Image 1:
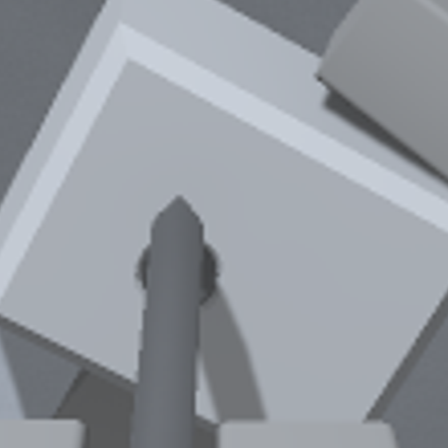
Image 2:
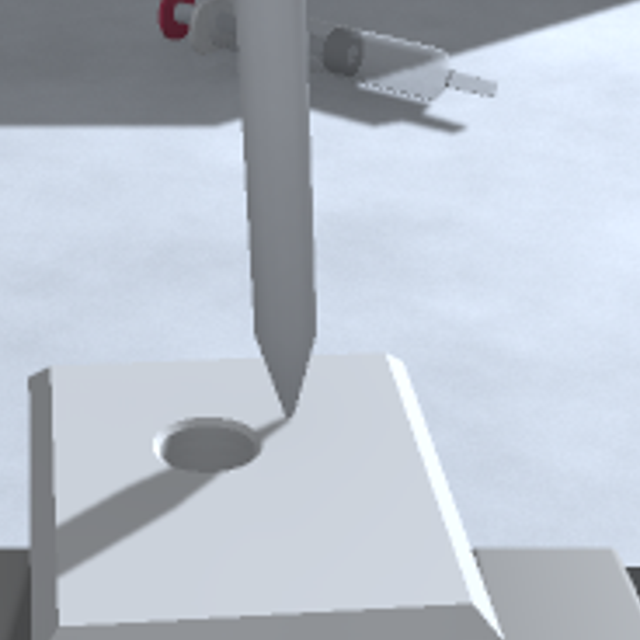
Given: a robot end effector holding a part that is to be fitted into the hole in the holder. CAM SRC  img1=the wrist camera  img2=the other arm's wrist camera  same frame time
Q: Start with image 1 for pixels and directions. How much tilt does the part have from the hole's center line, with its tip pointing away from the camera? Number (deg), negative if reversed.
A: -4
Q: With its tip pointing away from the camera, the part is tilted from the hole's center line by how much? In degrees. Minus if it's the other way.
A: -4
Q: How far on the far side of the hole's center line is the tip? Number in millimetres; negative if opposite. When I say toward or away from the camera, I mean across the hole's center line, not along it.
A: -6.2
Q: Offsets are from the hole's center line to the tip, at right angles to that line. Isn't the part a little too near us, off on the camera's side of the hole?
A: Yes
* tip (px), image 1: (179,199)
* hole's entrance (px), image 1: (179,276)
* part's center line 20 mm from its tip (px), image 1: (171,318)
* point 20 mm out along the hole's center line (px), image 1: (174,385)
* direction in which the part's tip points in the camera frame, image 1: [0.02, -0.58, 0.82]
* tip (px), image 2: (289,414)
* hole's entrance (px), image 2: (207,444)
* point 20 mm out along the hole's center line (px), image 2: (202,123)
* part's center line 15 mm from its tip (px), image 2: (279,188)
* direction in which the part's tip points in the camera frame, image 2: [0.04, 0.76, 0.65]
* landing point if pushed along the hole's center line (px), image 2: (289,417)
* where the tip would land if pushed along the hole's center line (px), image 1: (179,198)
